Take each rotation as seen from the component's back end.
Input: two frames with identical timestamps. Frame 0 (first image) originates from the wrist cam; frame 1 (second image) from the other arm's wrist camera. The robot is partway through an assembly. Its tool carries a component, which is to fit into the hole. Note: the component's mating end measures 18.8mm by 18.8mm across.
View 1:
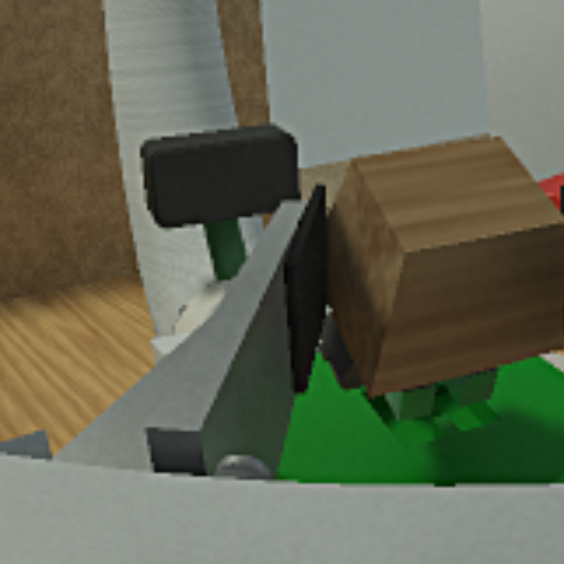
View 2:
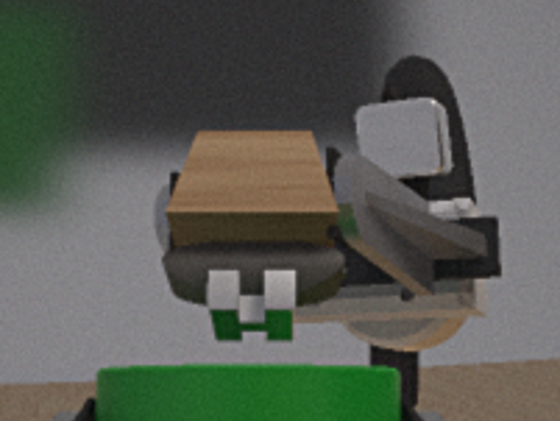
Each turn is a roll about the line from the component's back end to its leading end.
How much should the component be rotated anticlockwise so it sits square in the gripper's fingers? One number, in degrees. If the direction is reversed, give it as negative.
-23
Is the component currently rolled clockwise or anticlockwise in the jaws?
Anticlockwise
